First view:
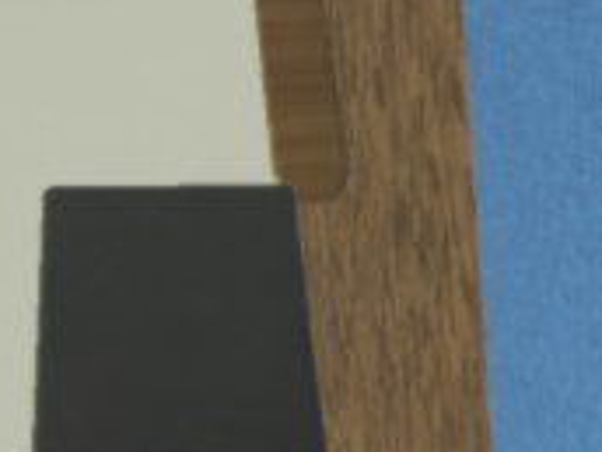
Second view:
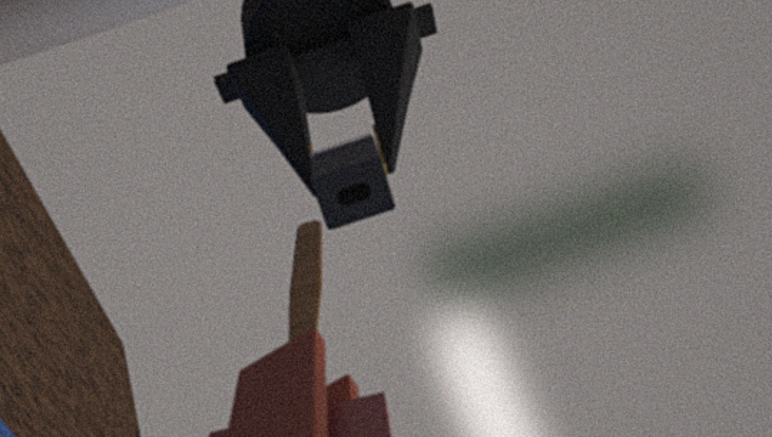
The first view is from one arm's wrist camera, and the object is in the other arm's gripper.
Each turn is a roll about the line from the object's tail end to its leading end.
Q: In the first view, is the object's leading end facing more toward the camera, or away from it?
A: toward
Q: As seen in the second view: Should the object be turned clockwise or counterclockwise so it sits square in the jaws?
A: counterclockwise
